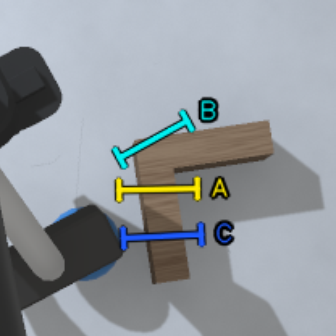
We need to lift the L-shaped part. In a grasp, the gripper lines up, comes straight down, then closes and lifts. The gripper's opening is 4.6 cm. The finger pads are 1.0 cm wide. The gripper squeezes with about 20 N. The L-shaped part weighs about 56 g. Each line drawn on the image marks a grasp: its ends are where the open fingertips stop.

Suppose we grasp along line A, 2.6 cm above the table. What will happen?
It's held firmly, and lifts cleanly.
